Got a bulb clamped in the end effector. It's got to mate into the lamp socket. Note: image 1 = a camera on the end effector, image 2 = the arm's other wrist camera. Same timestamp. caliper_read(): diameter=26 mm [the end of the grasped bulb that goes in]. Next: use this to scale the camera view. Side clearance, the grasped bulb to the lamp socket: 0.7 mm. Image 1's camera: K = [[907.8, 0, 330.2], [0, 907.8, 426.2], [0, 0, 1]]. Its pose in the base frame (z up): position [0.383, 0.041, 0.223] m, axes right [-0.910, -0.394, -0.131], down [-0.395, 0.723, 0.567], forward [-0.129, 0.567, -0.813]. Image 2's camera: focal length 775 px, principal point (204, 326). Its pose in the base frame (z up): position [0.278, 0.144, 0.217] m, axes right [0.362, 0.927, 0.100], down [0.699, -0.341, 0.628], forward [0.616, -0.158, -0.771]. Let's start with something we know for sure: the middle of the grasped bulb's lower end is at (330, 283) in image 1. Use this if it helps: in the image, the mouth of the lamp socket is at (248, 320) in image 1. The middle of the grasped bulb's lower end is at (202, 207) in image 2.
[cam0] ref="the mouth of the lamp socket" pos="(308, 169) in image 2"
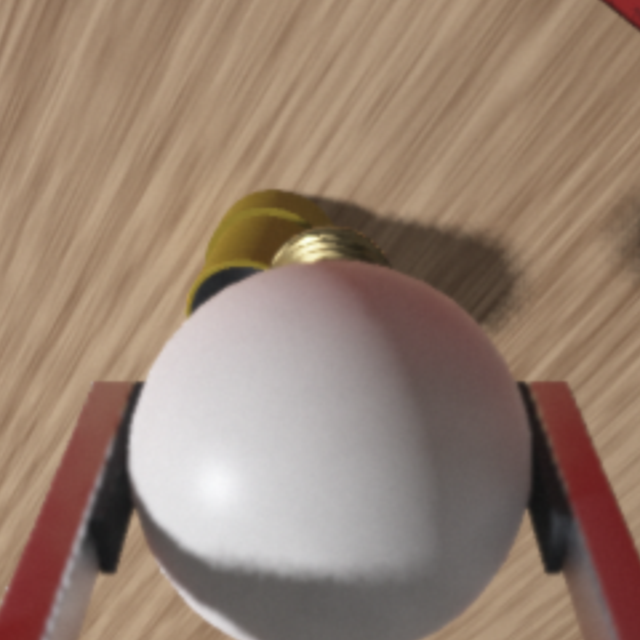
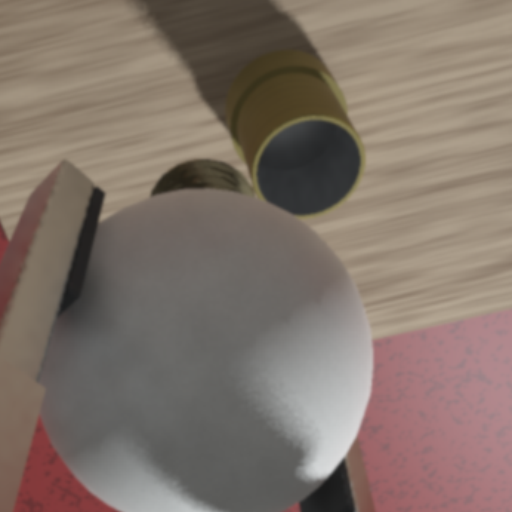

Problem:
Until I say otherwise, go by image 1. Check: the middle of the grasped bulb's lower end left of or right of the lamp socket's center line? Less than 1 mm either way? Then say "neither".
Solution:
right

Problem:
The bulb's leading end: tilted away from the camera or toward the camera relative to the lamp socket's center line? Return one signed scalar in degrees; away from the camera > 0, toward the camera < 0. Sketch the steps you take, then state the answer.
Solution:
If it were straight, the bulb would be seen about 27° from end-on
It's seen about 25° from end-on
Its back end leans 27 - 25 = 2° toward the camera, so its leading end points away from the camera
Answer: 2

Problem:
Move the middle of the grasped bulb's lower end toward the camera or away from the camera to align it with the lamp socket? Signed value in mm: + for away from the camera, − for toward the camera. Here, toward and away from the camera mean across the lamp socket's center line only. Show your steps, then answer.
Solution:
Image 1: leading end at (330, 283), lamp socket at (248, 320)
Image 2: leading end at (202, 207), lamp socket at (308, 169)
Let g be the gap along the axis, d the offset away from image 1's camera, and s the offset to the right in image 1
s ≈ 13.8 mm
In image 1 it looks -13.4 mm out along the axis: 0.51 g + 0.86 d - 0.05 s = -13.4
In image 2 it looks -26.0 mm across the axis (right is positive): 1.0 d + 0.01 s = -26.0
Solving: g = 19.2 mm, d = -26.1 mm
Answer: 26.1

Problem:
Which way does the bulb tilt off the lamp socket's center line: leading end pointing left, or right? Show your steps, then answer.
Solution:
Leading end at (330, 283)
50 mm back along its center line: (330, 423)
If it were straight, that would be at (288, 424)
The difference has a component of 38.4 px right
At about 6.42 px/mm, that's 38.4 / 6.42 = 6.0 mm
Its back end leans asin(6.0 / 50) = 7° that way, so its leading end points left
Answer: left
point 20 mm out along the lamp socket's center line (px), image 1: (229, 364)
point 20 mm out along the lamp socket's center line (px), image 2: (325, 209)
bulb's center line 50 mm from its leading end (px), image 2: (202, 327)
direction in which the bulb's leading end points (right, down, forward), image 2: [0.00, -0.56, 0.83]
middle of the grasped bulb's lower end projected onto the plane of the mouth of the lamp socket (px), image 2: (195, 169)
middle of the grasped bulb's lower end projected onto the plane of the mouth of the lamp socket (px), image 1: (341, 245)

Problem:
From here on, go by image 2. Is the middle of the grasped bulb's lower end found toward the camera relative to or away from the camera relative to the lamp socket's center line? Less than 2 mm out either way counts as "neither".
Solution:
toward

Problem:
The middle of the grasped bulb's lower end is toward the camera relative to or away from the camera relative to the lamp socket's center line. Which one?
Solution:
toward

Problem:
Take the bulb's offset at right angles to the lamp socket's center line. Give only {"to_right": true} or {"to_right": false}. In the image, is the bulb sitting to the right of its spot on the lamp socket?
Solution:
{"to_right": false}

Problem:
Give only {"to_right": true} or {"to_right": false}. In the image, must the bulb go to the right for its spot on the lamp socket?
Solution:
{"to_right": true}
